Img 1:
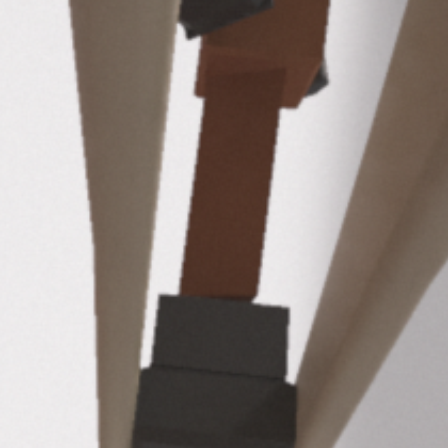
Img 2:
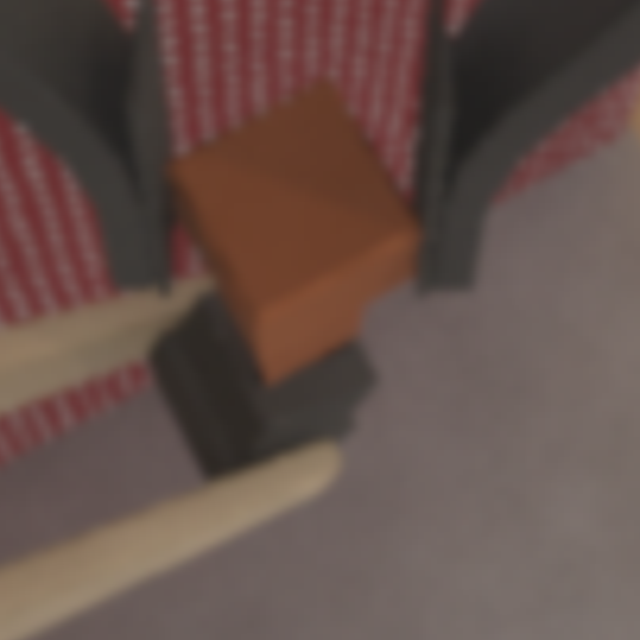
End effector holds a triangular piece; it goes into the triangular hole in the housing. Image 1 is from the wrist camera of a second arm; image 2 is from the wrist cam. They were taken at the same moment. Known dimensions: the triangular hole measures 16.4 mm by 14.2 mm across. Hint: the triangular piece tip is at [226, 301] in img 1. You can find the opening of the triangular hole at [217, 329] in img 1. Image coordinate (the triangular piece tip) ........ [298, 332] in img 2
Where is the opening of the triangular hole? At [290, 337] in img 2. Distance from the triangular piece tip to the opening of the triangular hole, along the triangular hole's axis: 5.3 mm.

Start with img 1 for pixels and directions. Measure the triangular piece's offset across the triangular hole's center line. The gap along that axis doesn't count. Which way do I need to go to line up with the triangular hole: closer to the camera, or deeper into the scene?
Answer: Deeper into the scene.
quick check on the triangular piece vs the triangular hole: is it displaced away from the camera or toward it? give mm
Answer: toward the camera, 1.2 mm
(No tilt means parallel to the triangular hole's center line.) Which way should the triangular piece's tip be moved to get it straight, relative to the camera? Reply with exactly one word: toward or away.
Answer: toward
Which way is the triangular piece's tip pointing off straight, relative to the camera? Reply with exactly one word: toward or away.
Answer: away
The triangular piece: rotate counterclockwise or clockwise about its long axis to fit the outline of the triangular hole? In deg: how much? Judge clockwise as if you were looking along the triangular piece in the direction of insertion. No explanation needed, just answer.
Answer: 3 degrees clockwise
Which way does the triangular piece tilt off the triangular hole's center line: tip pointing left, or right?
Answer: left
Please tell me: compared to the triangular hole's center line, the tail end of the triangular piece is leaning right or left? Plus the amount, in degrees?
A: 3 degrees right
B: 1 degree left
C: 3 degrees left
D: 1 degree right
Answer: A
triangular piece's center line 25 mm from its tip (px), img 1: [243, 169]
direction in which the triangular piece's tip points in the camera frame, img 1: [-0.14, 0.98, -0.12]
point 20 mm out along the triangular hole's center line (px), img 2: [335, 278]
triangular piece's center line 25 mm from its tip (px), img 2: [296, 285]
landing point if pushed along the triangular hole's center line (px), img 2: [287, 347]
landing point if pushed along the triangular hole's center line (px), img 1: [224, 326]
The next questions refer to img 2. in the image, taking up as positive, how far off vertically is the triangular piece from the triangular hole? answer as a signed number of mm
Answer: -1.6 mm
